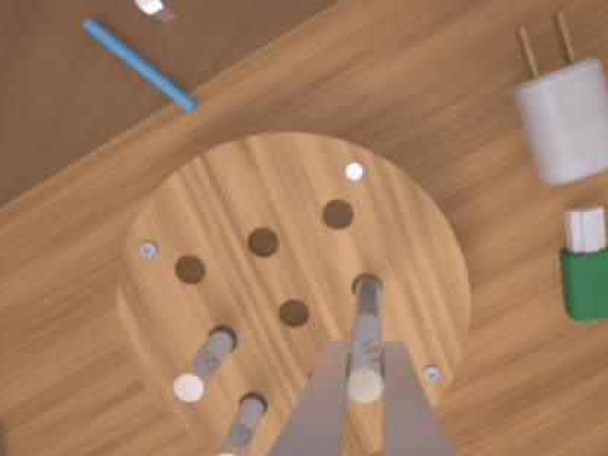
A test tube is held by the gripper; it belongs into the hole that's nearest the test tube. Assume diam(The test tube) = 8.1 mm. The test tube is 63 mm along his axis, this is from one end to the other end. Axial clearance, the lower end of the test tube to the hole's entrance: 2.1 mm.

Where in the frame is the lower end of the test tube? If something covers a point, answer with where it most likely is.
(368, 289)
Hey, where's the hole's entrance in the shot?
(366, 287)
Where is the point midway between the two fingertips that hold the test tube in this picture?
(365, 357)
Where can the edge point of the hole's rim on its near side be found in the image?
(367, 272)
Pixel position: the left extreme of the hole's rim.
(351, 286)
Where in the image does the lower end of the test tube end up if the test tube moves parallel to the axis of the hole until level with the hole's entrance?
(368, 287)
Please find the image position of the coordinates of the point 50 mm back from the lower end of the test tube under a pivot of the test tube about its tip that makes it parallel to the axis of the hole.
(366, 351)
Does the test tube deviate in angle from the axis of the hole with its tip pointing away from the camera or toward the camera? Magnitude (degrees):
Toward, 2 deg
